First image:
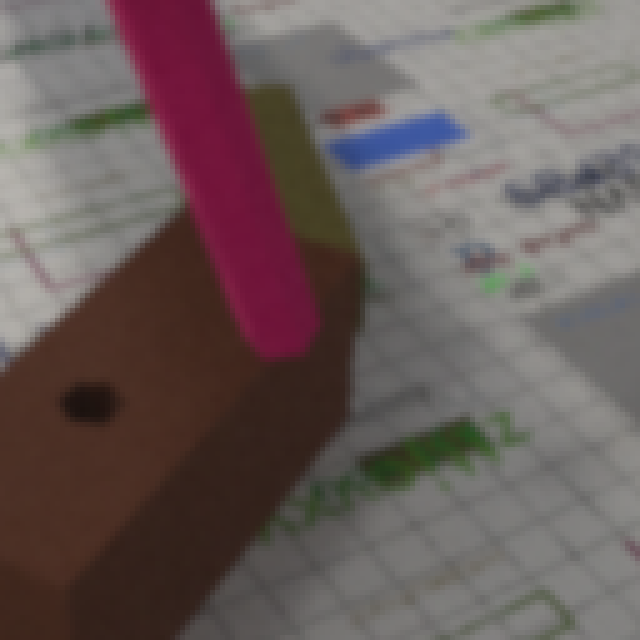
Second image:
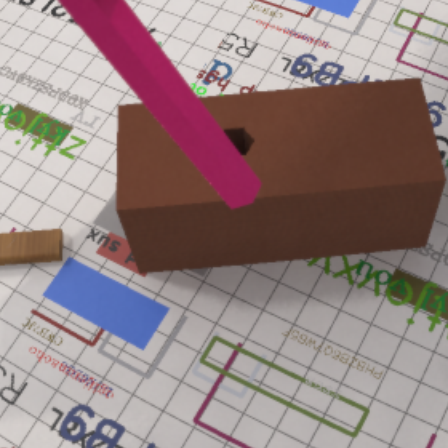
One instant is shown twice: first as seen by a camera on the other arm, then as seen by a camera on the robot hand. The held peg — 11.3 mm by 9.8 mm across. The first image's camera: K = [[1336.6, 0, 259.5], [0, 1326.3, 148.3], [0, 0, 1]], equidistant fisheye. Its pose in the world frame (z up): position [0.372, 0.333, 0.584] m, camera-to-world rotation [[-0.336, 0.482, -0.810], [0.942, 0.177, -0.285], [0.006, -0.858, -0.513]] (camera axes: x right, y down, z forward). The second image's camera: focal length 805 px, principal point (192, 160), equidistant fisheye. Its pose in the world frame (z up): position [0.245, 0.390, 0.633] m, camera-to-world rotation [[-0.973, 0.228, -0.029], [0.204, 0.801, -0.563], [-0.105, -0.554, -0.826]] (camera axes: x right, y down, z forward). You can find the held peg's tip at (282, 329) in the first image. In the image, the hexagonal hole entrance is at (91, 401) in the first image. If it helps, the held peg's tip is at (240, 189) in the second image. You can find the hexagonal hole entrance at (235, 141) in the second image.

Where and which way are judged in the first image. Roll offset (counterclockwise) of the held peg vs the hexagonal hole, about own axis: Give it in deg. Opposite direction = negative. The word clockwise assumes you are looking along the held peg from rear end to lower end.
0.0
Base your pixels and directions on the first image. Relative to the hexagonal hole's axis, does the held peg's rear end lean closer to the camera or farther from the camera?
Closer
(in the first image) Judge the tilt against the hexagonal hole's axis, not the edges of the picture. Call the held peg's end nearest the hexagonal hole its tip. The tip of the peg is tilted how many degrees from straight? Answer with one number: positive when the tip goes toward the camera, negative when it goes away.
-15.3°
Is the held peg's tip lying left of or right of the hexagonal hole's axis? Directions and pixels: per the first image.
Right
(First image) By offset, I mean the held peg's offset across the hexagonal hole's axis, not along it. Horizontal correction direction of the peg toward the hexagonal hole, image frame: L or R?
L
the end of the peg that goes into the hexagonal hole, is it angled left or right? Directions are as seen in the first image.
right
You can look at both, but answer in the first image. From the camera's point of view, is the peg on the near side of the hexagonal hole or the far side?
The near side.
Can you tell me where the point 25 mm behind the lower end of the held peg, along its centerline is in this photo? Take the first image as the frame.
(242, 222)
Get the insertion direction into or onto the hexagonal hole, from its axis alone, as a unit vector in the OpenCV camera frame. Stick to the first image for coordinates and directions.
[-0.01, 0.86, 0.51]
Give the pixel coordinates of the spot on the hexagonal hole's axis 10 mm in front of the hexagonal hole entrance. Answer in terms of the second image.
(232, 122)
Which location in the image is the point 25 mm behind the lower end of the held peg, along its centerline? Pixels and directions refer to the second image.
(196, 132)
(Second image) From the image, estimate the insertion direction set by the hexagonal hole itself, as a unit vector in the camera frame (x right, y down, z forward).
[0.10, 0.55, 0.83]
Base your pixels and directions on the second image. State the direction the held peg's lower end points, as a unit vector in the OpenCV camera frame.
[0.45, 0.54, 0.71]
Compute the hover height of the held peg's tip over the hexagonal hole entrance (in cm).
2.94
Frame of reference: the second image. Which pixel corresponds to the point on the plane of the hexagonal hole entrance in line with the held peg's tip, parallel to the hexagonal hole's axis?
(246, 244)
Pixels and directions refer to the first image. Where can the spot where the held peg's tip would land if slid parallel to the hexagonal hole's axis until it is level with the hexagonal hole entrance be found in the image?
(279, 472)
